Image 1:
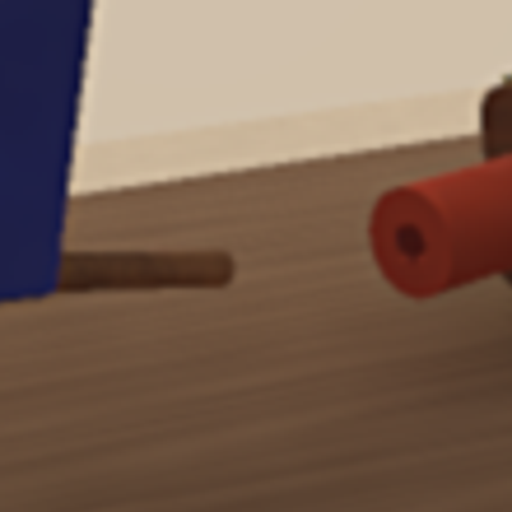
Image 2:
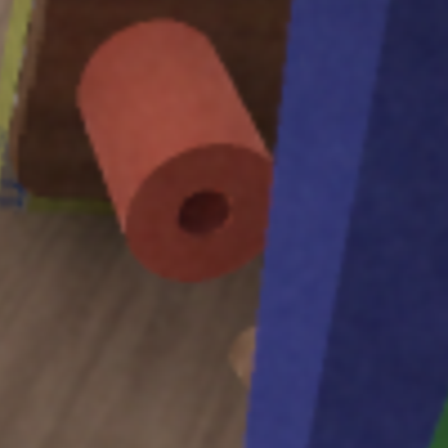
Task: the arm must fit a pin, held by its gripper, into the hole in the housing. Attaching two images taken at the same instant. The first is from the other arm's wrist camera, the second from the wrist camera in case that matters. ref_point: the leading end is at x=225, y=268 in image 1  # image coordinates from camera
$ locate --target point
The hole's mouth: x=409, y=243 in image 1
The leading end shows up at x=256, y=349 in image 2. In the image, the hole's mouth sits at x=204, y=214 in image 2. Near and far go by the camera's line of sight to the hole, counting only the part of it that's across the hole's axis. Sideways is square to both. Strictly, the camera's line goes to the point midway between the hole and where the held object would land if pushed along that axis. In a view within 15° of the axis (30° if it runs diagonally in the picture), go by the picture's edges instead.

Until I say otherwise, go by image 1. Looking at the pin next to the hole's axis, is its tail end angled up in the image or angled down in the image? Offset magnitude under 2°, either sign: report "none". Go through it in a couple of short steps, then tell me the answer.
Leading end at x=225, y=268
20 mm back along its center line: x=95, y=271
If it were straight, that would be at x=97, y=305
The difference has a component of 33.4 px up in the image
At about 8.8 px/mm, that's 33.4 / 8.8 = 3.8 mm
Its tail end leans asin(3.8 / 20) = 11° that way, so its leading end points down in the image
So: up
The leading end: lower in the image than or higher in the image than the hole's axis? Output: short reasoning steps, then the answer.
Leading end at x=225, y=268, hole at x=409, y=243
Gap along the axis ≈ 29.9 mm
Pushed straight in, it lands at x=393, y=218
Its miss has a component of 27.8 px up in the image
Scale that way ≈ 7.74 px/mm
Offset = 27.8 / 7.74 = 3.6 mm
So: higher
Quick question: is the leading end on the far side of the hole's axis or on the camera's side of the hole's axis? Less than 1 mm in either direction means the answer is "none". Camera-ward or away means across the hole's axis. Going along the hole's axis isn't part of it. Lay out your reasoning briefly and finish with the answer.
Image 1: leading end at x=225, y=268, hole at x=409, y=243
Image 2: leading end at x=256, y=349, hole at x=204, y=214
Let g be the gap along the axis, d the offset away from image 1's camera, and s the offset downward in image 1
s ≈ -3.6 mm
In image 1 it looks 22.4 mm out along the axis: 0.71 g + 0.7 d + 0.01 s = 22.4
In image 2 it looks -0.5 mm across the axis (right is positive): -0.96 d - 0.27 s = -0.5
Solving: g = 30.1 mm, d = 1.5 mm
So: far side
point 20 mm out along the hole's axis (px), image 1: x=300, y=276
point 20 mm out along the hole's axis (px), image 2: x=251, y=320
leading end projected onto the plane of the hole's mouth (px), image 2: x=185, y=185
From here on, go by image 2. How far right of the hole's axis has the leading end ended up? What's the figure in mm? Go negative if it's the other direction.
-0.5
